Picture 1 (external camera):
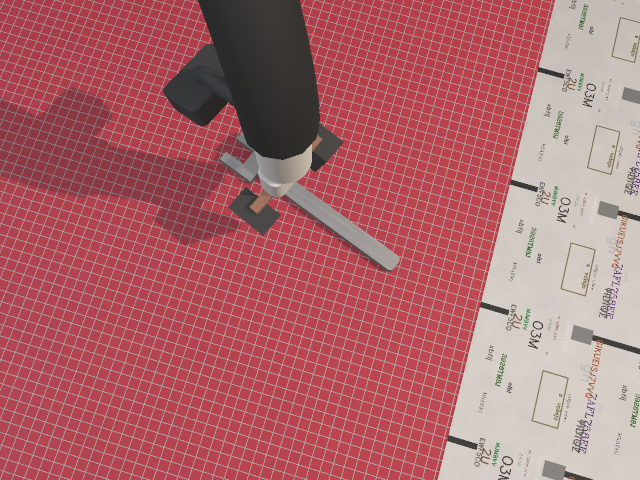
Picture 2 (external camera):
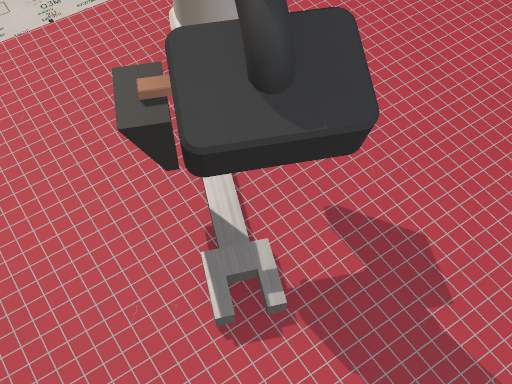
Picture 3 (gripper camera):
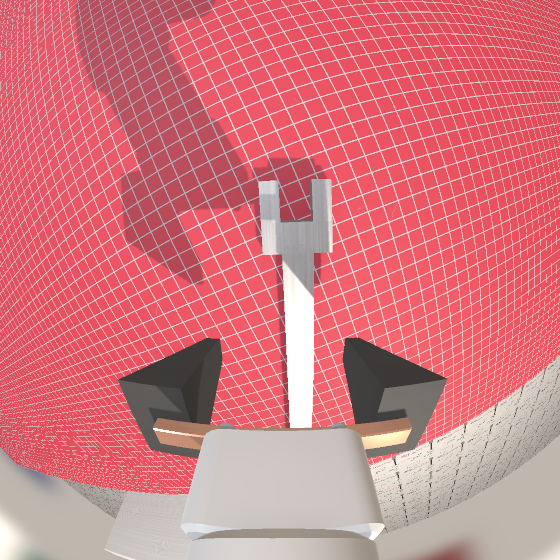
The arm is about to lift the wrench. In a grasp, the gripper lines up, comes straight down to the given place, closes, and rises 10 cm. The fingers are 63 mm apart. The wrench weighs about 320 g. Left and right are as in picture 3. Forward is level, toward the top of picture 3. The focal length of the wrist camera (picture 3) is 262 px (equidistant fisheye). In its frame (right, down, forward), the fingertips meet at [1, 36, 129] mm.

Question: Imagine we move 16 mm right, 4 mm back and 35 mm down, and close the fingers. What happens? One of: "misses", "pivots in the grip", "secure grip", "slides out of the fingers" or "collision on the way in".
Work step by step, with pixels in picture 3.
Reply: Open fingertips: [257, 325] and [355, 324]
Their height above the table: 2 mm
Way in: clear.
The fingers overlap it by 8 mm from their tips.
Width at the pads: 17 mm
Once gripped, the pads press on it head-on.
Weight: about 320 g
Center of mass: [299, 336], 6 mm horizontally from the middle of where it's gripped
The pads can hold that.
Answer: secure grip
